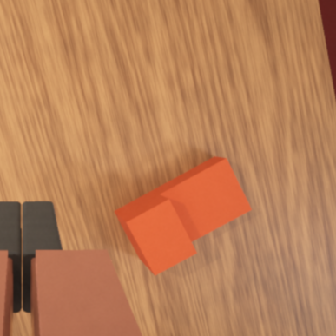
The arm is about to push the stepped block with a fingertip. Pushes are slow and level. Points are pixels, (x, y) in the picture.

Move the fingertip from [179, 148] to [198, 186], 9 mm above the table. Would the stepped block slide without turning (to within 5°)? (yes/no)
no
